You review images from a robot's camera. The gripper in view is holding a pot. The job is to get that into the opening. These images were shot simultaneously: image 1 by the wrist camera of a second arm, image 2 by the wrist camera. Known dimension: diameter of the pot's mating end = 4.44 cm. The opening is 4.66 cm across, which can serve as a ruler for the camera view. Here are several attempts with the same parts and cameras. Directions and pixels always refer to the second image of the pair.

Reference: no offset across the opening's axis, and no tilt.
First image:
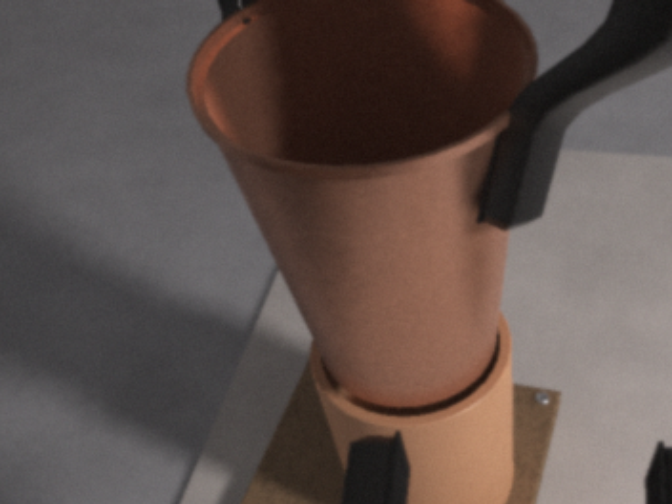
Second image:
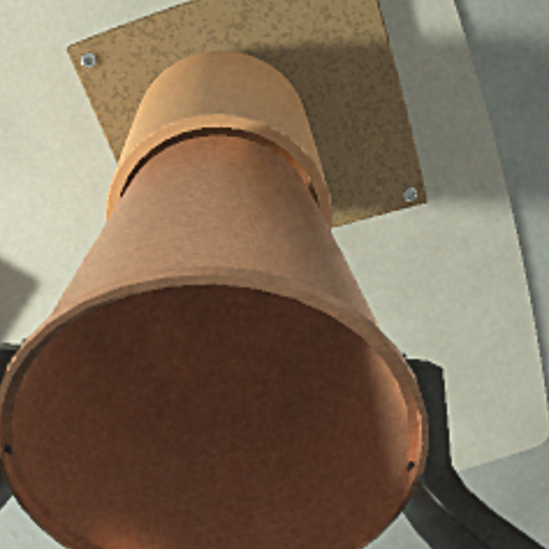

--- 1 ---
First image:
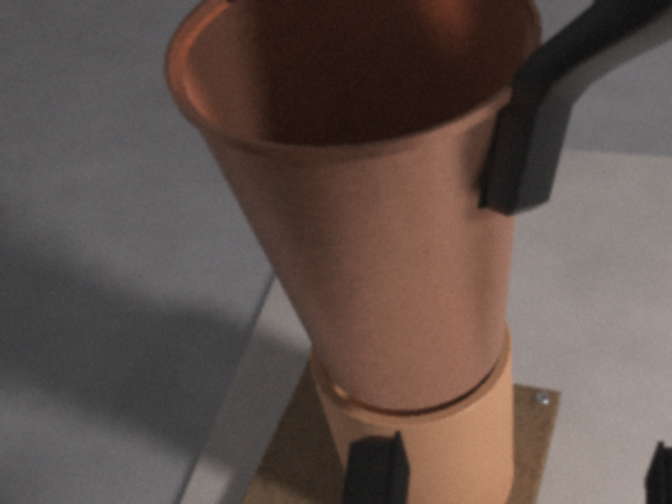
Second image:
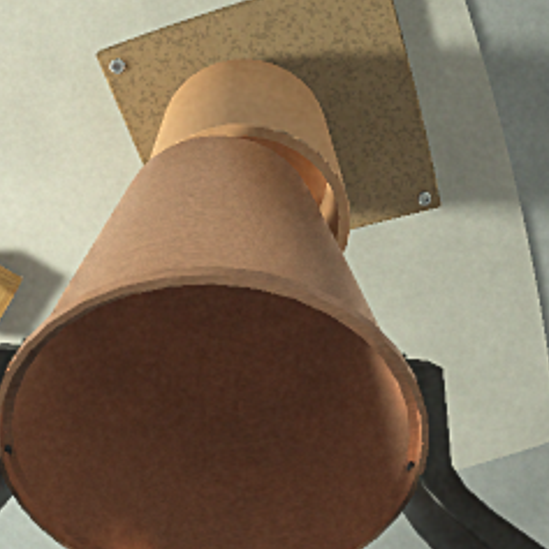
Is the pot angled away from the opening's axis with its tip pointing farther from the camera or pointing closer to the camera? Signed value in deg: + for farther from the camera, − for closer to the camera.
0.5

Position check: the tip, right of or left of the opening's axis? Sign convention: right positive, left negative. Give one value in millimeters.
-5.6

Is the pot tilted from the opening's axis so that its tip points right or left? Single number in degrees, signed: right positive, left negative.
-1.3

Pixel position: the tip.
(218, 227)

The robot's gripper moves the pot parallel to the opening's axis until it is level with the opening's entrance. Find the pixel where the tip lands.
(220, 207)

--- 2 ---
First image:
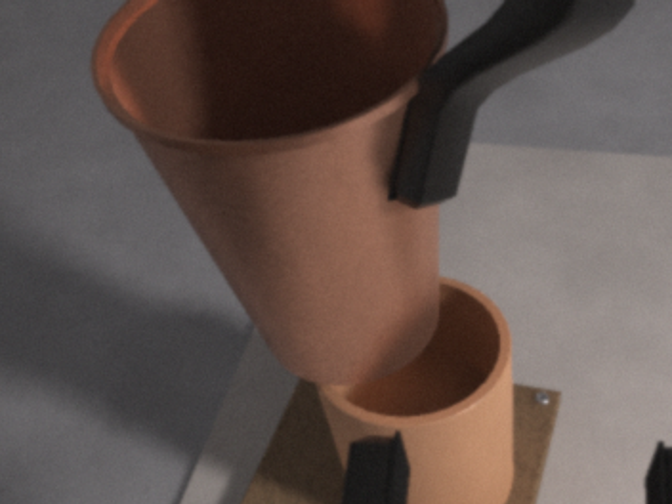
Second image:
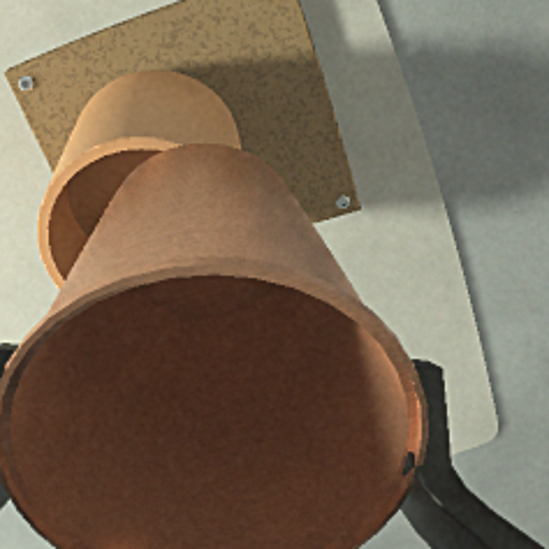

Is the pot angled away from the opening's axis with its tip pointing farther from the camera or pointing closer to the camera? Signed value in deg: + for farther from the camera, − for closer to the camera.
1.9

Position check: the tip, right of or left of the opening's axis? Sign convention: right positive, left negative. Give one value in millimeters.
13.8

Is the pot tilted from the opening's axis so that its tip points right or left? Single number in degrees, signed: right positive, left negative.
0.0

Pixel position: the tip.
(203, 235)

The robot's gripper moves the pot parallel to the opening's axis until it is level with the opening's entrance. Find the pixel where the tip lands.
(203, 222)

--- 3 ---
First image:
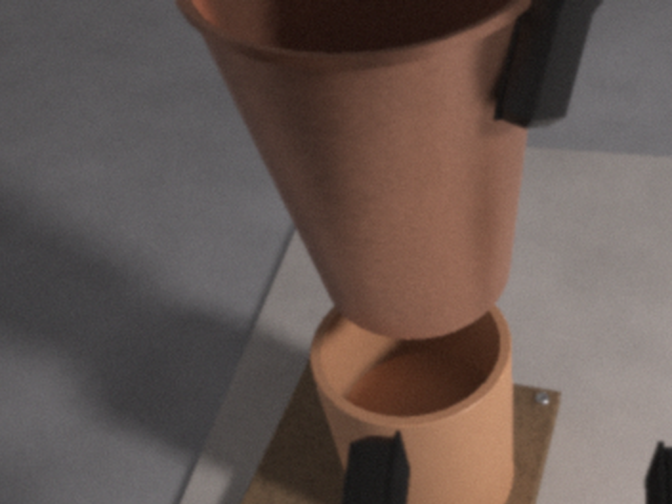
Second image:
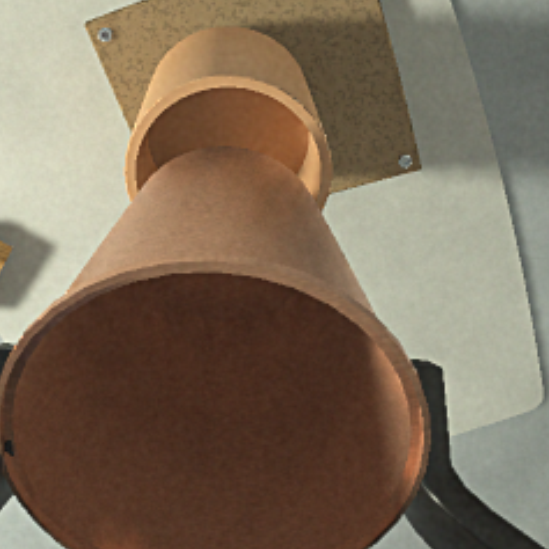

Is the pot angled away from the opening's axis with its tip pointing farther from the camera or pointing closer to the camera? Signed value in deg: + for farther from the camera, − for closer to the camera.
3.0

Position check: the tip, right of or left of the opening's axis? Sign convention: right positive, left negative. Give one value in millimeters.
-0.6

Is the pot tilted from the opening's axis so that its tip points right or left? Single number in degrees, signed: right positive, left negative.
1.2

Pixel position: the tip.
(224, 239)

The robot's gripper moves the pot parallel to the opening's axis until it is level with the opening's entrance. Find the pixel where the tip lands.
(225, 198)
